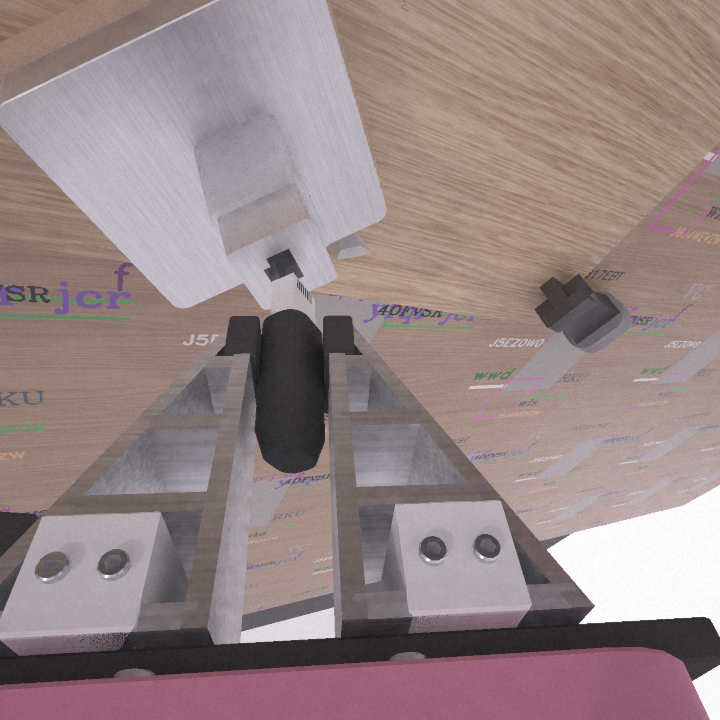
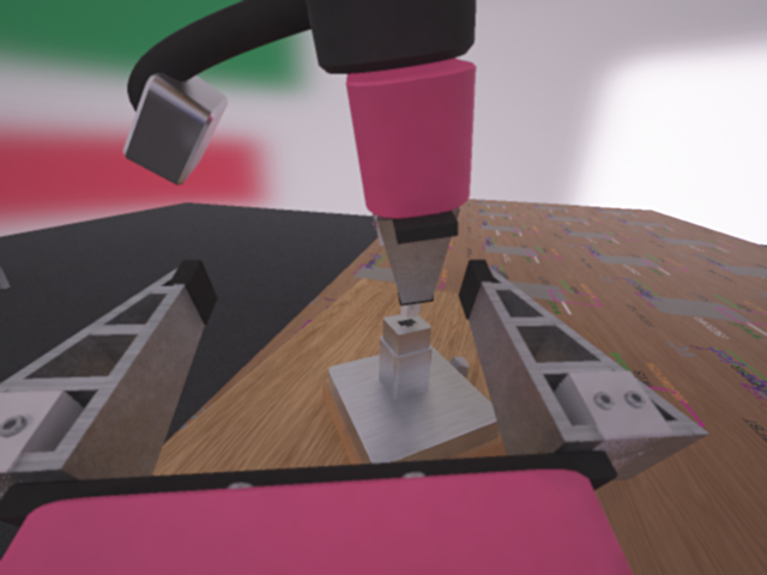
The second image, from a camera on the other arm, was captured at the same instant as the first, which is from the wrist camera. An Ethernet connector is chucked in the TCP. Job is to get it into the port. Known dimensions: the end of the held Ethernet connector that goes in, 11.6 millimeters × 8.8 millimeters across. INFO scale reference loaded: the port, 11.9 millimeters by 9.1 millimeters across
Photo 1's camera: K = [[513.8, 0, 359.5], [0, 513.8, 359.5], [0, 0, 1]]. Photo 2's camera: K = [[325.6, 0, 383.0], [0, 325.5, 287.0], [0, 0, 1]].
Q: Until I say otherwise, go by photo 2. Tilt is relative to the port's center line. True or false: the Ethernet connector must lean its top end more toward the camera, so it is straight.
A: False
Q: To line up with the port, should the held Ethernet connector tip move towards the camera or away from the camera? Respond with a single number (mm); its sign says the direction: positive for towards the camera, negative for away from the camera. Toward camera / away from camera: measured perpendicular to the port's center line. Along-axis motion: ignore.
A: 1.1
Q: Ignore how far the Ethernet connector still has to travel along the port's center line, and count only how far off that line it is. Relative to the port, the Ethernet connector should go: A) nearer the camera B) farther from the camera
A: A
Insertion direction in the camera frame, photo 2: [-0.03, 0.92, 0.39]
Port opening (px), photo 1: x=285, y=267
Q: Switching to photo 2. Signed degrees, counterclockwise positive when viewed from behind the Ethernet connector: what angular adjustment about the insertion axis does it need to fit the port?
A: -9.6
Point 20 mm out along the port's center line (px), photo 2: x=408, y=295
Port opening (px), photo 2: x=406, y=322
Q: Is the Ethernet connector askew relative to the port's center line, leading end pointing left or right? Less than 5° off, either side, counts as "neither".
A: neither
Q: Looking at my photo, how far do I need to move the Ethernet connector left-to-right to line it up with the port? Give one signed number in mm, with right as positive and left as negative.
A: -2.0 mm
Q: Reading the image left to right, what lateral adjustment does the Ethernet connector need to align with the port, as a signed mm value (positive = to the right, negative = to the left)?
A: -2.0 mm
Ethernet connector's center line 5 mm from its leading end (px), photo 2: x=410, y=307
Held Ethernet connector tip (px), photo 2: x=410, y=312
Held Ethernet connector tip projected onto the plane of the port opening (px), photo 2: x=409, y=321
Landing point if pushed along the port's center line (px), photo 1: x=288, y=273
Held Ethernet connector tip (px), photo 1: x=294, y=290
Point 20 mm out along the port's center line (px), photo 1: x=303, y=319
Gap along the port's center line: 7.1 mm
